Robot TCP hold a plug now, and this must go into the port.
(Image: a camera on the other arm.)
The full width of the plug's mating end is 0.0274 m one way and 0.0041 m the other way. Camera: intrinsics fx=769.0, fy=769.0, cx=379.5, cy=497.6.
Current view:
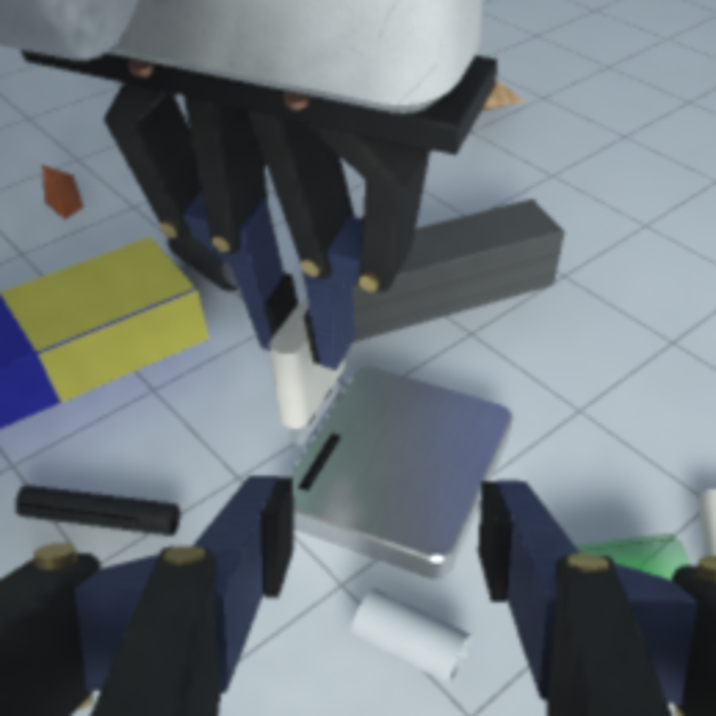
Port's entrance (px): (320, 461)
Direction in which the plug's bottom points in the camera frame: [0.00, 0.61, 0.79]
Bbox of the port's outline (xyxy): [296, 432, 342, 491]
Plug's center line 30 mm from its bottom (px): (308, 345)
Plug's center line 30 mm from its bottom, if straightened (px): (308, 346)

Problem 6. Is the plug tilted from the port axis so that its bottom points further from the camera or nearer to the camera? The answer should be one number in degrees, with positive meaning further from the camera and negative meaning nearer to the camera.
0
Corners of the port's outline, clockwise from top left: (331, 432), (342, 435), (308, 491), (296, 487)
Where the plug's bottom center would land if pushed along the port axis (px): (320, 461)
